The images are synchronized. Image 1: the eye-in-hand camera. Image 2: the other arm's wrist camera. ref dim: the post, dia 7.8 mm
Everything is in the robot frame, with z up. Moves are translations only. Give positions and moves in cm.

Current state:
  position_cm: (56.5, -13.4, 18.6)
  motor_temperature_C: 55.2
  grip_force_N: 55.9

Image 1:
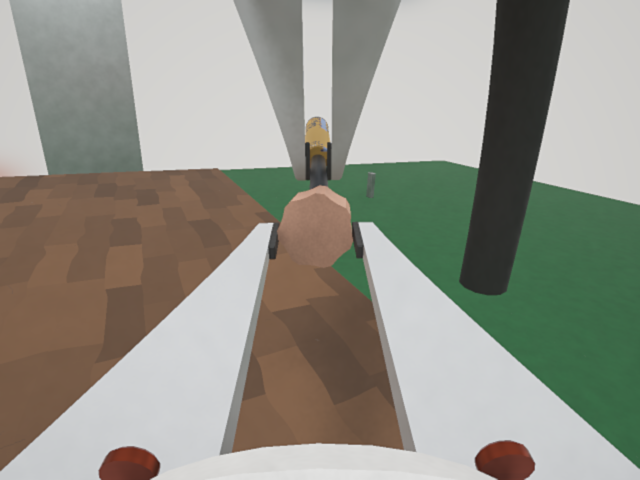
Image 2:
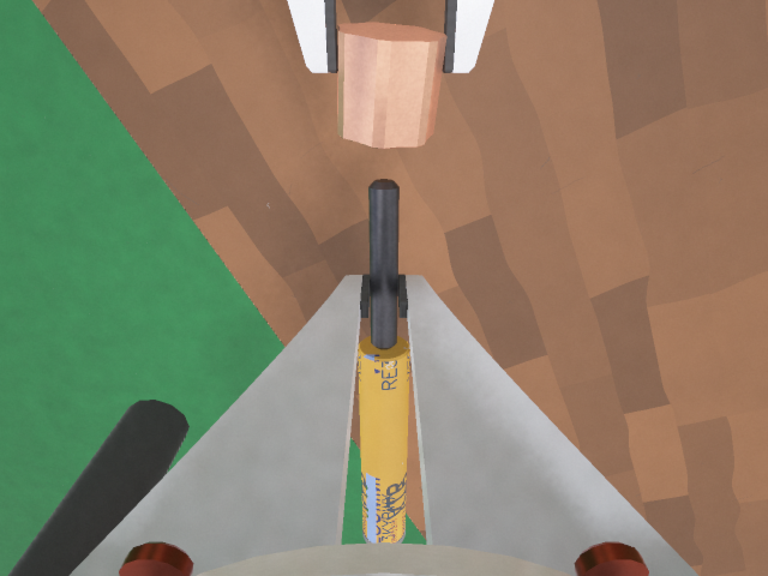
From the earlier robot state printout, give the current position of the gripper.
(56.5, -13.4, 18.6)
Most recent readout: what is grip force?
55.9 N
